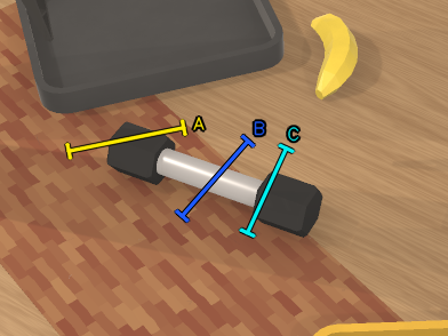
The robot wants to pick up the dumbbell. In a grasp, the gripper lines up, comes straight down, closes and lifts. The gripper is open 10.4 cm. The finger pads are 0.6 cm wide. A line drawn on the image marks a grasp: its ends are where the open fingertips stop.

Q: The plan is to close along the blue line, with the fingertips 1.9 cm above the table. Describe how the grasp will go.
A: It's held firmly, and lifts cleanly.
